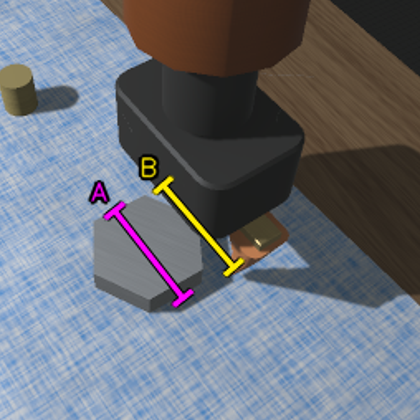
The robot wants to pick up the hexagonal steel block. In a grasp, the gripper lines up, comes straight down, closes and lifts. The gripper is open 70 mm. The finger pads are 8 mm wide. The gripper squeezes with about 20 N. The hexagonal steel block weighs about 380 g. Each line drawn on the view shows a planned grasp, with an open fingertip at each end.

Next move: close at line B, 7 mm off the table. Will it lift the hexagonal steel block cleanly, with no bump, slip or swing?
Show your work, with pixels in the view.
Open fingertips: (163, 185) and (233, 267)
Way in: clear.
The fingers overlap it by 9 mm from their tips.
They only catch its edge, so the first finger pushes it aside.
Answer: No
